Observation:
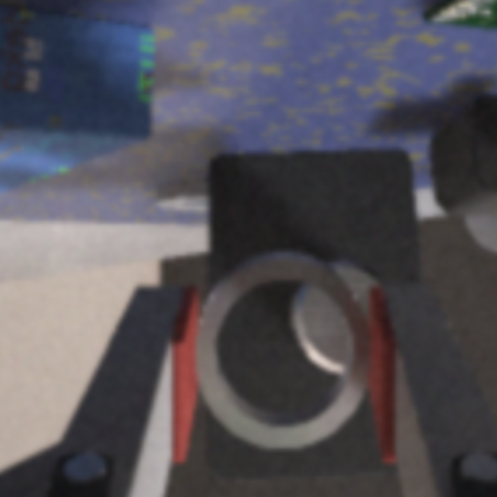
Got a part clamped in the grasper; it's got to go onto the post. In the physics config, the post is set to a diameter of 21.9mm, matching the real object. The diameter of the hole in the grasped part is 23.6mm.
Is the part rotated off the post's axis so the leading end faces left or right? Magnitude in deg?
Can't tell exactly from this view: probably between 26 degrees left and 4 degrees right. I'd look again from closer, or from another side.
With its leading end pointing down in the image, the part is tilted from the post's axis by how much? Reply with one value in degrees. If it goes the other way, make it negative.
-15
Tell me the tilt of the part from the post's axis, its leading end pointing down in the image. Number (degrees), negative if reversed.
-15
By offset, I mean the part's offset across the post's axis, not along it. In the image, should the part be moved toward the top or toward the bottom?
Top
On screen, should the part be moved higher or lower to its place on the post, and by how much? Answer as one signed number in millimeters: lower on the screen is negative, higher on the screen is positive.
+4.0 mm
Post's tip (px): (346, 315)
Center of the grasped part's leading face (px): (282, 341)
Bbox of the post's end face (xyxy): [301, 267, 390, 365]
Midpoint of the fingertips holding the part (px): (283, 337)
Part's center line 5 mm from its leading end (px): (283, 350)
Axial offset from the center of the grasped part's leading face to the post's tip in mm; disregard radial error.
Hard to tell when looking along the axis: roughly 24 to 46 mm. A side view would settle it.
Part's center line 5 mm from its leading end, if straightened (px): (282, 342)
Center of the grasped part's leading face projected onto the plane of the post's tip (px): (280, 336)
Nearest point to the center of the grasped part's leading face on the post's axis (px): (360, 316)
